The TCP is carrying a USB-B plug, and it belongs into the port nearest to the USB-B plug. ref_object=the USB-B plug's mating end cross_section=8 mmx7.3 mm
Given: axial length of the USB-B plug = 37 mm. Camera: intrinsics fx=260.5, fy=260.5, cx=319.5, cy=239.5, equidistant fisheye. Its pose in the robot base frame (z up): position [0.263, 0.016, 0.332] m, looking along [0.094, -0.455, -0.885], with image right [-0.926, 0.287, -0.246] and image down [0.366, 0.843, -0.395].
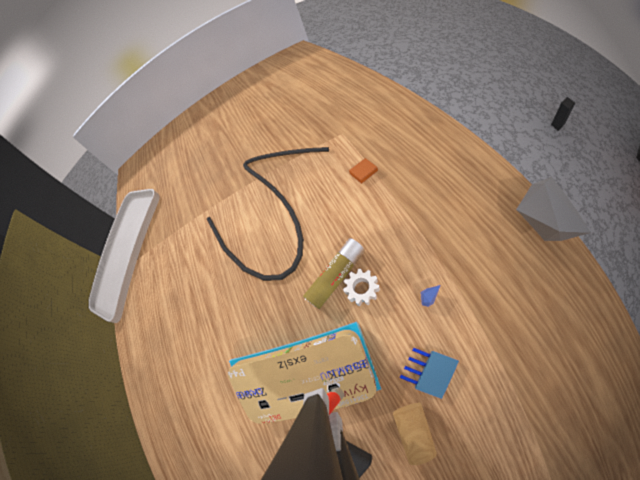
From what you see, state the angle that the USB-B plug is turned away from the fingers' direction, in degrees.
22.4°

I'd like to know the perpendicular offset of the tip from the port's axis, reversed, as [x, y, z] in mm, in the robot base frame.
[4.7, 1.3, -0.5]

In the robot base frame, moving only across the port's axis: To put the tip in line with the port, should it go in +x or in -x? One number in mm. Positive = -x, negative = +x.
-4.7

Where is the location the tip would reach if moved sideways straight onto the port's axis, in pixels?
(332, 395)

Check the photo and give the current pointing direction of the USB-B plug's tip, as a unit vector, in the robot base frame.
[-0.15, -0.15, -0.98]

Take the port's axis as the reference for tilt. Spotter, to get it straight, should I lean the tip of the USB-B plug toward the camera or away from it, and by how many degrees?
Toward the camera, 5.9°

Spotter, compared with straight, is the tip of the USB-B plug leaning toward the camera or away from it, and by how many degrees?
Away from the camera, 5.9°

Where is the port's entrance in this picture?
(333, 388)

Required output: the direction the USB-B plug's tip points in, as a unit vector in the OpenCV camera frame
[0.34, 0.20, 0.92]

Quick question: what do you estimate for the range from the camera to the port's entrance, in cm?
20.7 cm

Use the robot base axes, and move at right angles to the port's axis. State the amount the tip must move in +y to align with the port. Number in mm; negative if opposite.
1.3

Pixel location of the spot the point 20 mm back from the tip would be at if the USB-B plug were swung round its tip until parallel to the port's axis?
(335, 406)

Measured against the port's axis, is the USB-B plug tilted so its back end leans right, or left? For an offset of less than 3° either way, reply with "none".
left

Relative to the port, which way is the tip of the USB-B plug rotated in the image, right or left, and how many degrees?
Right, 13.2 degrees

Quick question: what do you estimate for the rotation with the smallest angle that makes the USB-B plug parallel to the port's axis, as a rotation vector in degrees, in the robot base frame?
[-11, -8, 3]

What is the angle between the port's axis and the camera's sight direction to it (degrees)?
28.2°

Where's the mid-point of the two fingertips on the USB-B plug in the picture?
(323, 407)

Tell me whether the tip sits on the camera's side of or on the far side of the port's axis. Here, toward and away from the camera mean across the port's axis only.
camera's side

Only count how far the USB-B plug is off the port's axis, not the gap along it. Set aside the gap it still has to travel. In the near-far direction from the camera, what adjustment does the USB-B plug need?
Move it farther from the camera.

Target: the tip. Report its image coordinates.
(337, 392)

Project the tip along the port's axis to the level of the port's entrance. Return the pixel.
(339, 385)

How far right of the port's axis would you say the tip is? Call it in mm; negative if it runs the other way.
3.5

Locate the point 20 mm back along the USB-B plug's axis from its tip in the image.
(329, 402)
